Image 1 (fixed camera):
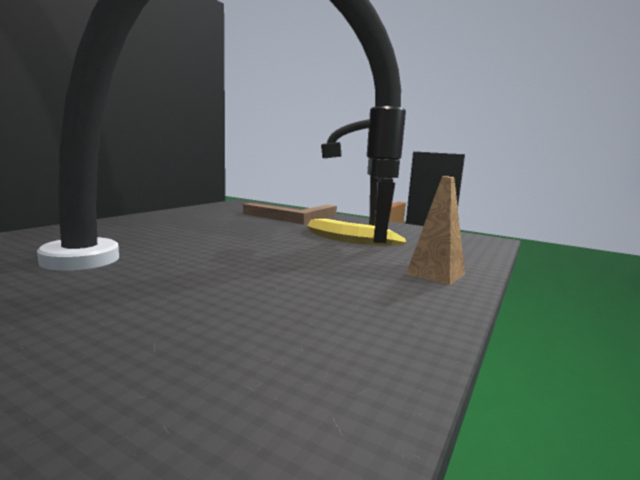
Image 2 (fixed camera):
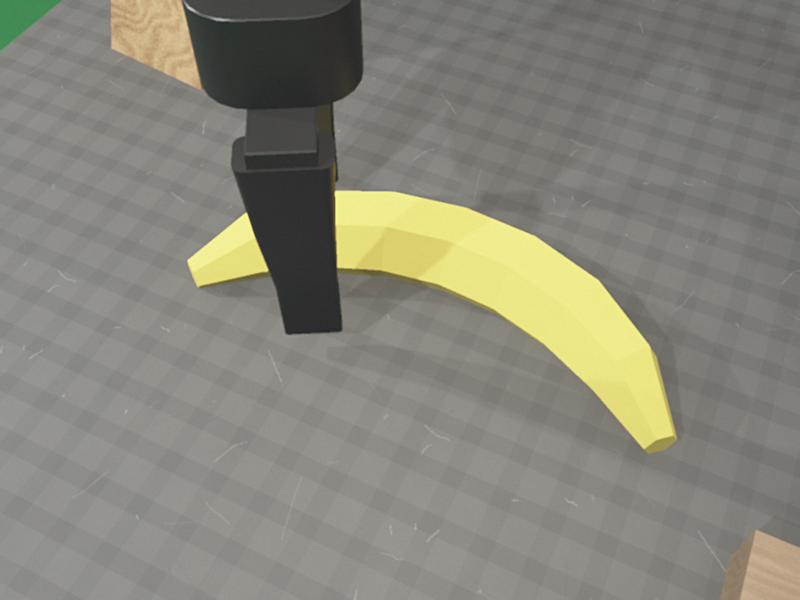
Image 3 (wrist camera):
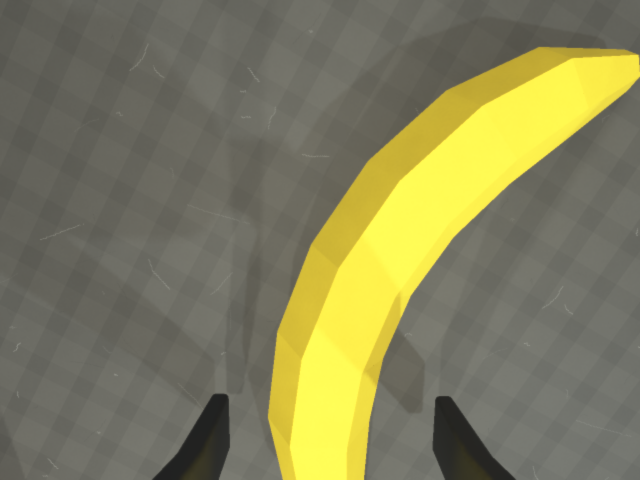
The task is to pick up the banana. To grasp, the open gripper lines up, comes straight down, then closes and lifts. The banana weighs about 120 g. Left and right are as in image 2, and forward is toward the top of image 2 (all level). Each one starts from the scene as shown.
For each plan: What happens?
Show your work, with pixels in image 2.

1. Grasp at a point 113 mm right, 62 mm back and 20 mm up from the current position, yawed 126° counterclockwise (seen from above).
Open fingertips: (560, 410) and (702, 296)
Their height above the table: 32 mm
Way in: clear.
Between the pads: nothing. They close 5 mm short of it.
Answer: The fingers miss it, and close on air.

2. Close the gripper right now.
Open fingertips: (313, 183) and (313, 320)
Their height above the table: 11 mm
Way in: clear.
The fingers overlap it by 19 mm from their tips.
Width at the pads: 34 mm
Once gripped, the pads press on it head-on.
Weight: about 120 g
Center of mass: (445, 272), 54 mm horizontally from the middle of where it's gripped
The pads can hold that.
Answer: It's held firmly, and lifts cleanly.

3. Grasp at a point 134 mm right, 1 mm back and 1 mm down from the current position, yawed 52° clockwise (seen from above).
Open fingertips: (592, 299) and (704, 208)
Their height above the table: 11 mm
Way in: a finger hits the banana at (598, 282).
Answer: A finger hits the banana on the way in.

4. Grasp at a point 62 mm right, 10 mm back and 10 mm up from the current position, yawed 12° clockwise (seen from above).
Open fingertips: (462, 328) and (479, 185)
Their height above the table: 21 mm
Way in: clear.
The fingers overlap it by 10 mm from their tips.
They meet a corner or a slope.
That's too steep for friction to hold.
Answer: It slips out of the fingers as they lift.

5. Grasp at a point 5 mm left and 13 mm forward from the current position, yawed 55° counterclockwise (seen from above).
Open fingertips: (234, 189) and (377, 257)
Their height above the table: 12 mm
Way in: a finger hits the banana at (402, 215).
Answer: A finger hits the banana on the way in.

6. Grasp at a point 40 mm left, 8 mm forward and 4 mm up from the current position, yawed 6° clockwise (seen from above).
Open fingertips: (197, 297) and (228, 163)
Their height above the table: 15 mm
Way in: clear.
The fingers overlap it by 6 mm from their tips.
They meet a corner or a slope.
That's too steep for friction to hold.
Answer: It slips out of the fingers as they lift.
